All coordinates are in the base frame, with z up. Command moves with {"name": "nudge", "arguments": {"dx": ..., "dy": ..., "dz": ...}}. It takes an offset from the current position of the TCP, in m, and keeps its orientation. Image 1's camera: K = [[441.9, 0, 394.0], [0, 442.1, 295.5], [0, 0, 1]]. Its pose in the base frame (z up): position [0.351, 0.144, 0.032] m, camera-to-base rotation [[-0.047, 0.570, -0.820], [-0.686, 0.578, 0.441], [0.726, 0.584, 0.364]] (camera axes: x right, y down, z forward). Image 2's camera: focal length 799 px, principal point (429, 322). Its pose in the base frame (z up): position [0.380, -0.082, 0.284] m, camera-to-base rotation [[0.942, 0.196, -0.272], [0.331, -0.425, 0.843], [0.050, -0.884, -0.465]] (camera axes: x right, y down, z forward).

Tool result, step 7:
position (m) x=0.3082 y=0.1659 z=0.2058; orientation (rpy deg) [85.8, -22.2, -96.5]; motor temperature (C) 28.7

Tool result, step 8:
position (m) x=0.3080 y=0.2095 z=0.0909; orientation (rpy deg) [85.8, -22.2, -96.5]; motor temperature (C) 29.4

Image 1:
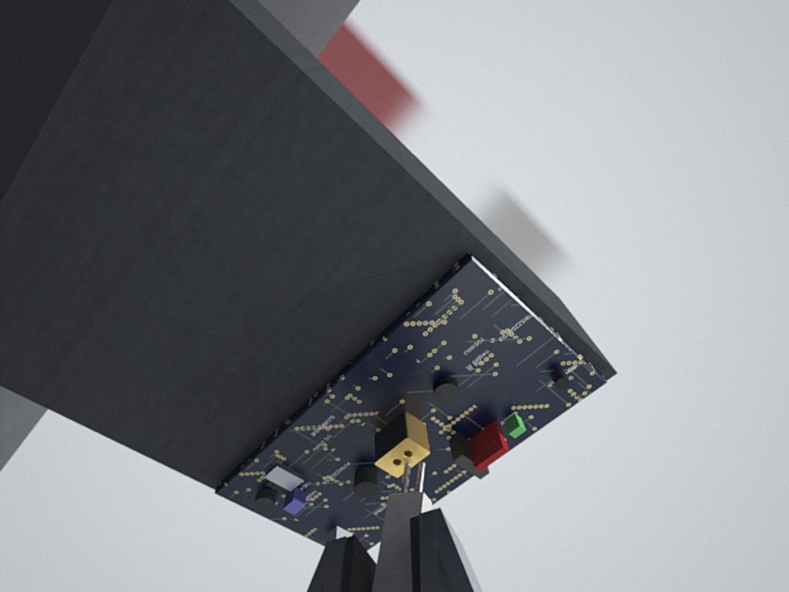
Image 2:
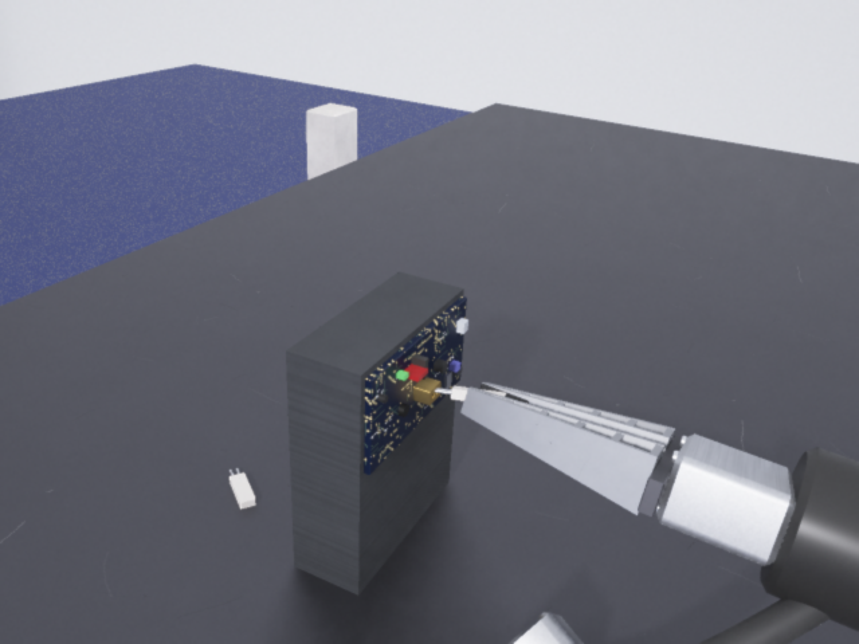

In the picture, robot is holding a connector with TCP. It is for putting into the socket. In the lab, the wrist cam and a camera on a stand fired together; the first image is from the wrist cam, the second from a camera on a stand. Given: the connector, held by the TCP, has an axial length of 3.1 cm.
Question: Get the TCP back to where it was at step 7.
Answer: {"name": "nudge", "arguments": {"dx": 0.0002, "dy": -0.0436, "dz": 0.1149}}

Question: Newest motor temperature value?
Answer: 29.4 C

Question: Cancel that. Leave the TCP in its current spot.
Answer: {"name": "nudge", "arguments": {"dx": 0.0000, "dy": 0.0000, "dz": 0.0000}}
